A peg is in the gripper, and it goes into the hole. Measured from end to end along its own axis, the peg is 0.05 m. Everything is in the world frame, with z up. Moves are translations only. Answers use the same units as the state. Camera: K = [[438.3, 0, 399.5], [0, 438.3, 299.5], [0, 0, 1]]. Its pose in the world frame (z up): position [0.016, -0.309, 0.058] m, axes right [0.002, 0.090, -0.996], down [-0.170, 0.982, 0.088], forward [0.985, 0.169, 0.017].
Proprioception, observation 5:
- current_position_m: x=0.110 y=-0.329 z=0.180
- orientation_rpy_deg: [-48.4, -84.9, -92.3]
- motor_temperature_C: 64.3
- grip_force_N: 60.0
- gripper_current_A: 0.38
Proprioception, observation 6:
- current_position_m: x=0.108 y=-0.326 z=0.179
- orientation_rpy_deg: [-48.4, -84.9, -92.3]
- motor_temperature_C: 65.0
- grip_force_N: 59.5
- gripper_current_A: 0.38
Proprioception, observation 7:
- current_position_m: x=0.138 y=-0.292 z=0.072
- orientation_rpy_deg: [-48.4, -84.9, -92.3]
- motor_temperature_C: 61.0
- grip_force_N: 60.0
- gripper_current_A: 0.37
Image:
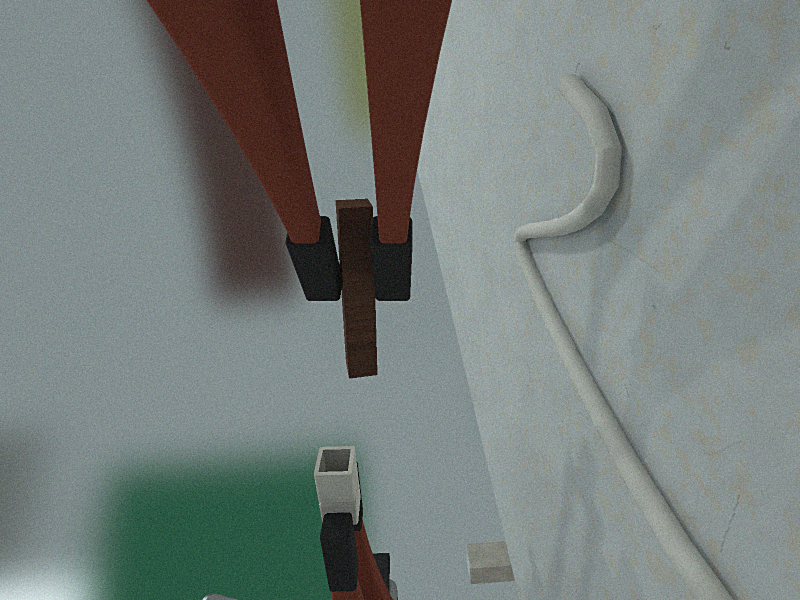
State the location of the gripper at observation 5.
x=0.110 y=-0.329 z=0.180

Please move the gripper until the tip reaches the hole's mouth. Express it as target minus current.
x=-0.001 y=0.029 z=0.011

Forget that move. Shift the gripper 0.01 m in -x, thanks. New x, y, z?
x=0.128 y=-0.292 z=0.072
